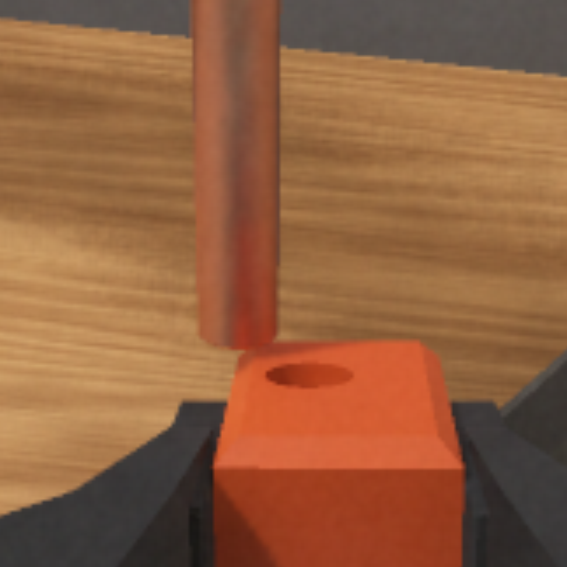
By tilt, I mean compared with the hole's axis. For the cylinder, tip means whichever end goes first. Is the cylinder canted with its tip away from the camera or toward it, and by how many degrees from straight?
Tip away from the camera, 9°
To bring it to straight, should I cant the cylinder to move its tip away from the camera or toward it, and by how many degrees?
Tip toward the camera, 9°
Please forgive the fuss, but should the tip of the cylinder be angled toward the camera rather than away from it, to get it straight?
Yes
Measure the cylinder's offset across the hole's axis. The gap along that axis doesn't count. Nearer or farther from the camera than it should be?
farther
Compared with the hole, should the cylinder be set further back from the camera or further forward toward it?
Further forward
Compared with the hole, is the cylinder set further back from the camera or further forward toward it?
Further back
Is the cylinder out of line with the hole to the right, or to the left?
left
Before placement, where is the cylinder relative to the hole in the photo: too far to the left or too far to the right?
It's too far to the left.
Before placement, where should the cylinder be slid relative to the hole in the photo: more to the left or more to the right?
It should be slid more to the right.
